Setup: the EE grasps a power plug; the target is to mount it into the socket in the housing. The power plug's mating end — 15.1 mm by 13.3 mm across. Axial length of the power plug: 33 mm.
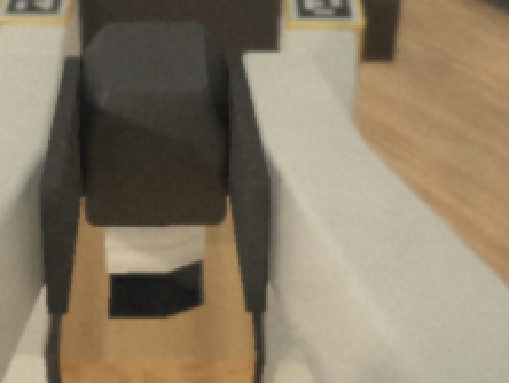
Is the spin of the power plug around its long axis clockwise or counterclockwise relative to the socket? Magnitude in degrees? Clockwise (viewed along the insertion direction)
0°

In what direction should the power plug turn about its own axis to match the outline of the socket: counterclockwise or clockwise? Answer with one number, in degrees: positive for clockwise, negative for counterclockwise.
0

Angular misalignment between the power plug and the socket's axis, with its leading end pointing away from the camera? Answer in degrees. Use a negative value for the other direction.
0
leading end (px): (155, 230)
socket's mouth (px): (156, 274)
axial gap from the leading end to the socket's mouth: 10.0 mm
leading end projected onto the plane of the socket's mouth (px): (156, 274)
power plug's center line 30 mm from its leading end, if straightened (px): (153, 71)
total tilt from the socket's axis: 0°
